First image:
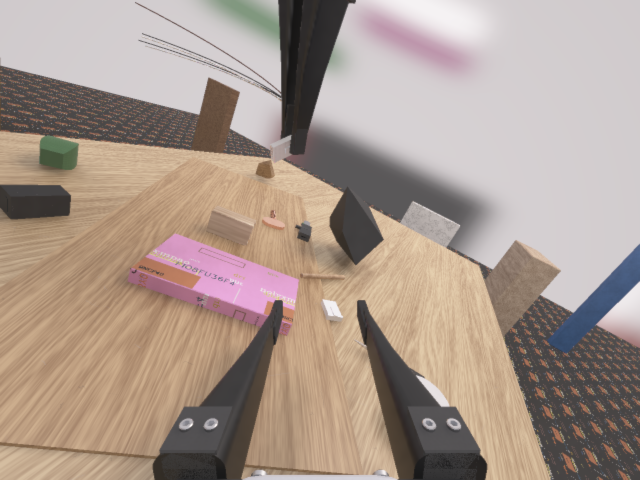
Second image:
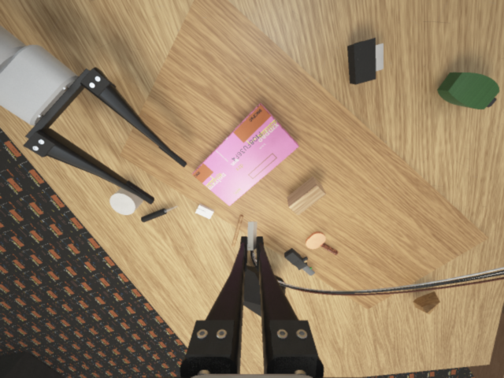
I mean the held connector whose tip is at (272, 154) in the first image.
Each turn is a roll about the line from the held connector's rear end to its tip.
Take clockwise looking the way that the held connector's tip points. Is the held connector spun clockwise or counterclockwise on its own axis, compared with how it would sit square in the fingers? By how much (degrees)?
13 degrees counterclockwise
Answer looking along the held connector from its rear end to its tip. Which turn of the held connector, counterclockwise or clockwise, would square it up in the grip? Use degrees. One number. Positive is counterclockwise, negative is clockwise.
-13
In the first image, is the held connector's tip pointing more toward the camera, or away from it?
Toward
